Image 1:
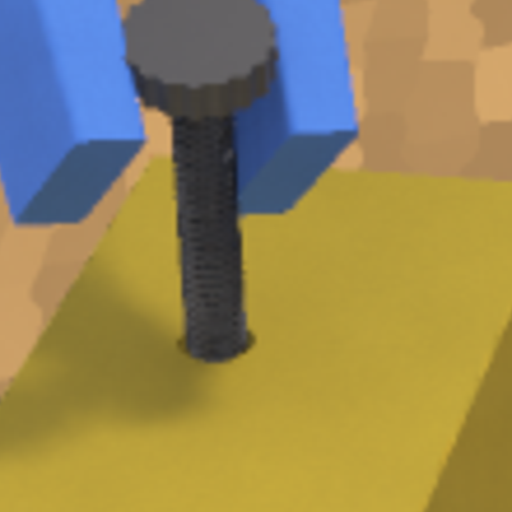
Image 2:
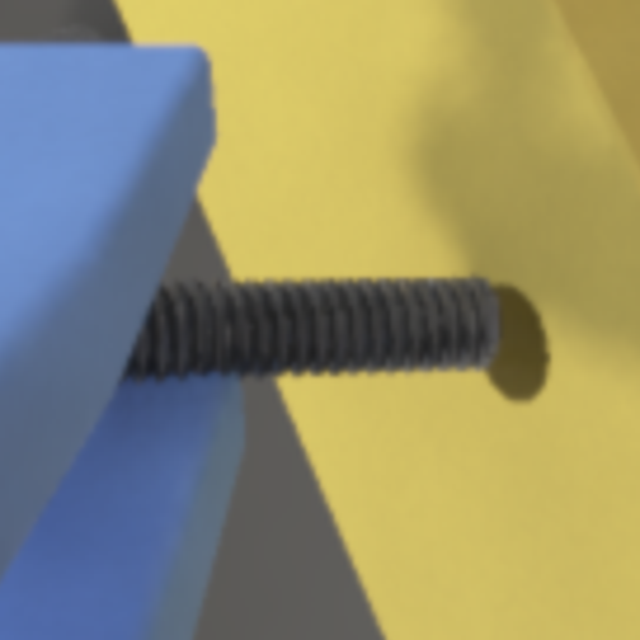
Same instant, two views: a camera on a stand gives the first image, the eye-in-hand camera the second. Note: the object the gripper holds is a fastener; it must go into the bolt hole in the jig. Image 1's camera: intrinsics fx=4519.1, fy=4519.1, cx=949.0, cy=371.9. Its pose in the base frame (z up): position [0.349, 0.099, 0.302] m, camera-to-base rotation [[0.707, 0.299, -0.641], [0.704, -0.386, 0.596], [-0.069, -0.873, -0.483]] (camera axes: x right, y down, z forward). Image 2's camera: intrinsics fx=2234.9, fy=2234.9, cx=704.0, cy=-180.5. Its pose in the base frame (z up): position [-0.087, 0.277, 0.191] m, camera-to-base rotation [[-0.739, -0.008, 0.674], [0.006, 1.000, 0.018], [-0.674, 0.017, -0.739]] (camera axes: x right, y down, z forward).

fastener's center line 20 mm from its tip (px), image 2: (169, 330)
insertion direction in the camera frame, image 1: [-0.02, 0.87, 0.49]
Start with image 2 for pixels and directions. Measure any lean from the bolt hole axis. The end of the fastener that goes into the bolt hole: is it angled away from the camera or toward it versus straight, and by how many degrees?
Toward the camera, 9.9°
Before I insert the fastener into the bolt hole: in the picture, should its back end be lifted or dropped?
Dropped
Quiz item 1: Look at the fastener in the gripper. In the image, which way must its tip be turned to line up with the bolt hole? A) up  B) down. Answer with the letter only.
A
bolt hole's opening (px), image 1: (216, 341)
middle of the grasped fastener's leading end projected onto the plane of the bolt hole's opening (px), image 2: (494, 320)
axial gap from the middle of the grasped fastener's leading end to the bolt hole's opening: 0.9 mm
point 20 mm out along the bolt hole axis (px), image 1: (203, 158)
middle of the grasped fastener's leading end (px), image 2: (482, 323)
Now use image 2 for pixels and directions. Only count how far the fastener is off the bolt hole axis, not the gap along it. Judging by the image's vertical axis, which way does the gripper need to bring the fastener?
Down
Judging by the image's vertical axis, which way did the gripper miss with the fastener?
Up
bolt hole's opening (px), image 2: (511, 343)
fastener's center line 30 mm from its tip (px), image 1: (202, 114)
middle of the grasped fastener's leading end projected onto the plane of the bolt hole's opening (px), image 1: (216, 351)
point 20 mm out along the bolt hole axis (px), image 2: (233, 425)
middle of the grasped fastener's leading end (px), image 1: (216, 343)
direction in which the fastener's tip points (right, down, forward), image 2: [0.86, 0.09, 0.50]
